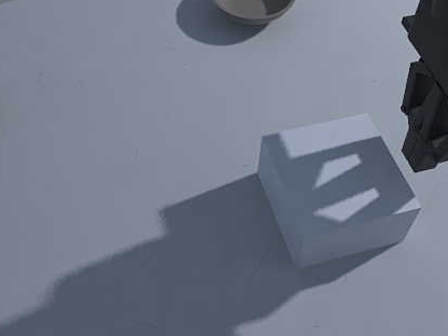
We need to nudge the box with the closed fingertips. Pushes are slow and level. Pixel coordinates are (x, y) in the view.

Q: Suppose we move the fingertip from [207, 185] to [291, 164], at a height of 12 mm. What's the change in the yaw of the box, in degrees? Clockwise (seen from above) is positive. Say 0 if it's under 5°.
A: 14
